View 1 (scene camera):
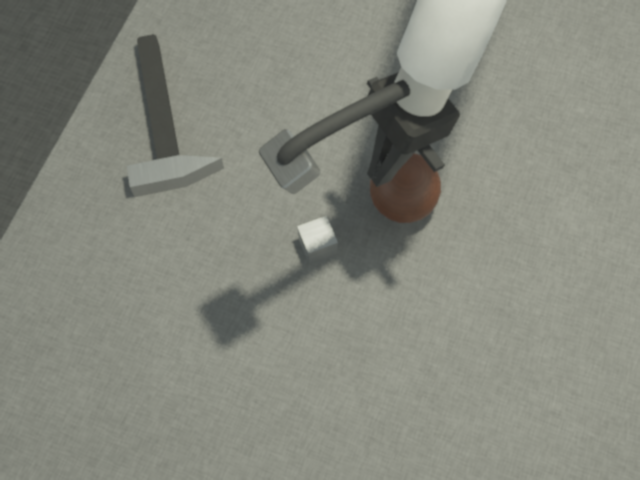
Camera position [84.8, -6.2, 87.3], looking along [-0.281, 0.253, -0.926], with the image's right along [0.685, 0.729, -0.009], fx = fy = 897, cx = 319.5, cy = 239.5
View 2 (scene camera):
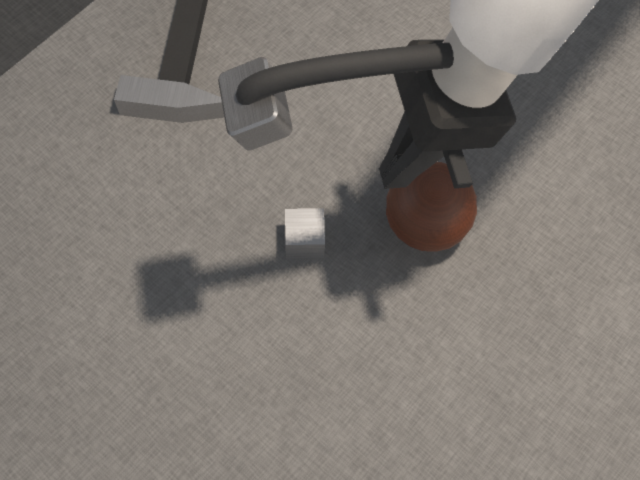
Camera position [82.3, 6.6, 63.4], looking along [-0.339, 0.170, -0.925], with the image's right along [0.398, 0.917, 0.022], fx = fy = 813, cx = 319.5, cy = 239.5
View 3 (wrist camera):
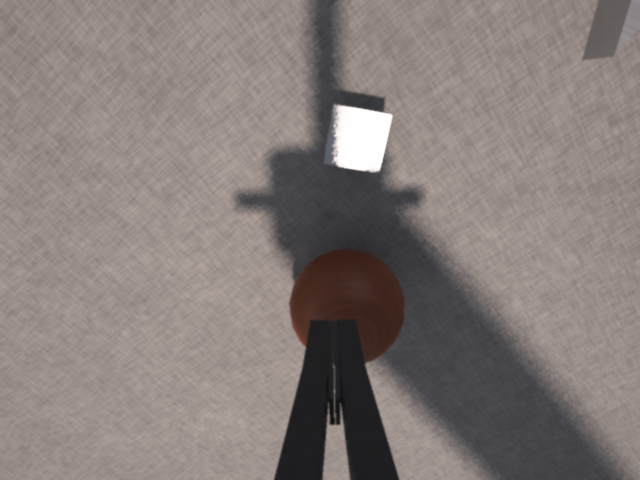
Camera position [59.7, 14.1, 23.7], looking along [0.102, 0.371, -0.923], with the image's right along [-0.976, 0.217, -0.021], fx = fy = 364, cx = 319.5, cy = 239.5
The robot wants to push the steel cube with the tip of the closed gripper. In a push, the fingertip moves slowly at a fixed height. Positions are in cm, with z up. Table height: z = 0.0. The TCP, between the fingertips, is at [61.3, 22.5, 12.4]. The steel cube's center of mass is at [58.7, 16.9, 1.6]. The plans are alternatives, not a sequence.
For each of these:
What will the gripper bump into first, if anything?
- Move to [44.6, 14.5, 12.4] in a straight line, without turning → Nothing
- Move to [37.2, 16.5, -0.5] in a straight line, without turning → The table
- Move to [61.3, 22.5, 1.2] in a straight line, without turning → The ball
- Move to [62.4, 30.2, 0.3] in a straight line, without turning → The ball
